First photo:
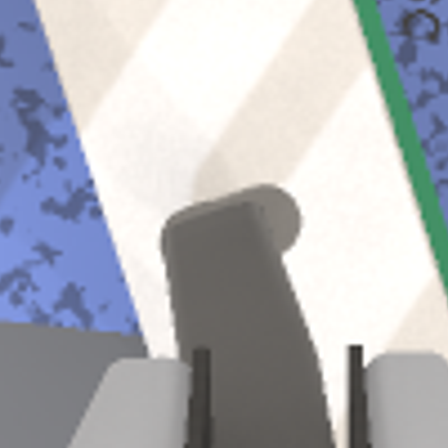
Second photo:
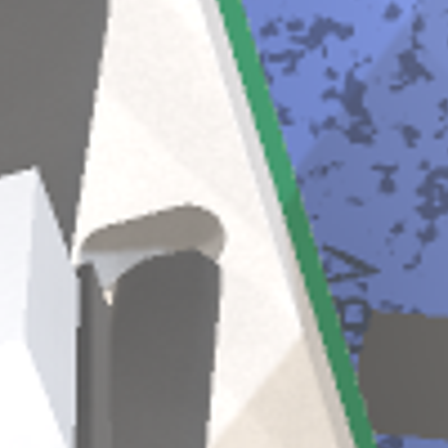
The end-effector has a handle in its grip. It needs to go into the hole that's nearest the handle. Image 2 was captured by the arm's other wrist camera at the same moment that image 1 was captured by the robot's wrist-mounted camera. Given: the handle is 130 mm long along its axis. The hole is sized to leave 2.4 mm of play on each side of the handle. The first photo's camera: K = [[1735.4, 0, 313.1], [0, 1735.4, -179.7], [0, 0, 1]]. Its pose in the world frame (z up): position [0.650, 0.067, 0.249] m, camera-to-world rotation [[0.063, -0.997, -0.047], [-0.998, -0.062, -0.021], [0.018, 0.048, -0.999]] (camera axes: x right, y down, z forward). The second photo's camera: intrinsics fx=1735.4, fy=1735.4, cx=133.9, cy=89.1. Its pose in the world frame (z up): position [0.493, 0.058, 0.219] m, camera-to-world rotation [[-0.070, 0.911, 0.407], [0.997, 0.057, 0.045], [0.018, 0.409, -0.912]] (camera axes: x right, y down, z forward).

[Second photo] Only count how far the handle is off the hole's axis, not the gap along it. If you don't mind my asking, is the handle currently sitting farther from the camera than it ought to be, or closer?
farther
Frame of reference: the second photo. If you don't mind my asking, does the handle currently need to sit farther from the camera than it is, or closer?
closer
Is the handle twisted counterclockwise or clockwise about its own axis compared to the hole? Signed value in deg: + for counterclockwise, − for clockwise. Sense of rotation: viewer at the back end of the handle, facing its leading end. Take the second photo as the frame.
-1
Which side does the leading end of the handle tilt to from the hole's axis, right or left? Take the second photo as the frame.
Right
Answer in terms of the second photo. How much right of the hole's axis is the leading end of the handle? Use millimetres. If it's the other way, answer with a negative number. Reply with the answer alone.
2
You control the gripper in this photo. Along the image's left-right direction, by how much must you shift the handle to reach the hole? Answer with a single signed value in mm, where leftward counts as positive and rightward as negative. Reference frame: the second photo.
+2 mm
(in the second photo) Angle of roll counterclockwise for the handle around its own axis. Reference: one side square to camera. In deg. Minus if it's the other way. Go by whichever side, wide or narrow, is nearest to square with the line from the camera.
23
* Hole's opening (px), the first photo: (230, 232)
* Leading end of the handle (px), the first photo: (211, 221)
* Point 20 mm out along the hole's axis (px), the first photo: (225, 285)
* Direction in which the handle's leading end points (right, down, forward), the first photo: [-0.13, -0.05, 0.99]
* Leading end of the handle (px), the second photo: (170, 262)
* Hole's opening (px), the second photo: (151, 249)
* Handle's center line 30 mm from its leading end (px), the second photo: (148, 413)
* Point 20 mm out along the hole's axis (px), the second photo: (156, 343)
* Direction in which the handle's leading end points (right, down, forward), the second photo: [0.09, -0.41, 0.91]
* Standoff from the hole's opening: 1 mm
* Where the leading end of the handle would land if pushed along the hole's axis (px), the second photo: (170, 260)
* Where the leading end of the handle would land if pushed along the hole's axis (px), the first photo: (211, 220)
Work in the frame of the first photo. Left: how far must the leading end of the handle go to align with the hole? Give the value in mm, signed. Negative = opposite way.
-2
